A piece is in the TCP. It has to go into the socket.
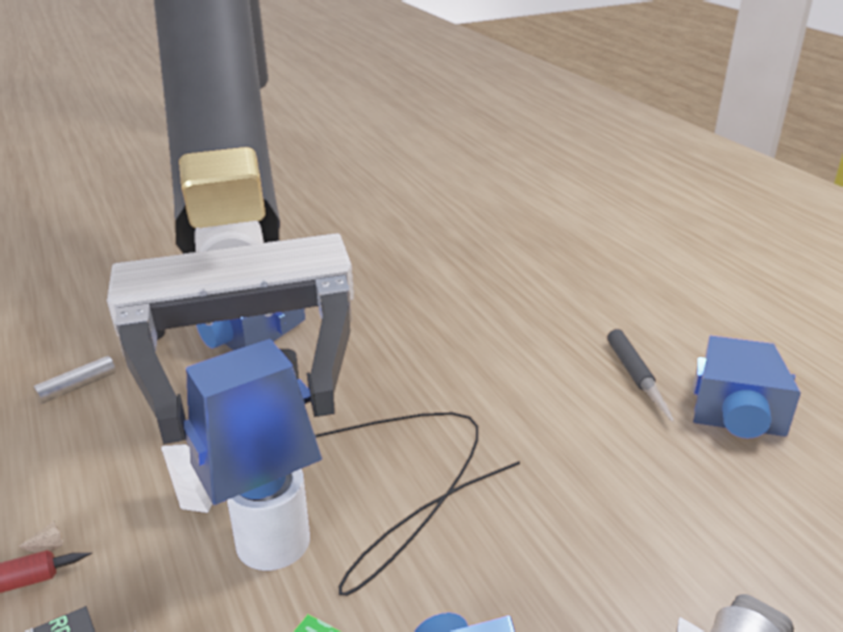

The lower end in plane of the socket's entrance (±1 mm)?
yes
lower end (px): [259, 480]
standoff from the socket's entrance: 0.4 mm
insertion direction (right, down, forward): [0.00, 0.85, 0.53]

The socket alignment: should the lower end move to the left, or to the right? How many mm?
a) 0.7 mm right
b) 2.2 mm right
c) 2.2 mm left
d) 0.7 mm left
b

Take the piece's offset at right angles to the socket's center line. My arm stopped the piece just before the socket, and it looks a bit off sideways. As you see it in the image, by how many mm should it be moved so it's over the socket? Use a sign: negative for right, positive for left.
-2.2 mm
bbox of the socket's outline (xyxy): [236, 461, 292, 501]
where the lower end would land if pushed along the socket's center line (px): [259, 481]
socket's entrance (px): [264, 480]
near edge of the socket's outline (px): [267, 500]
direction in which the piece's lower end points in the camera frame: [0.02, 0.84, 0.54]
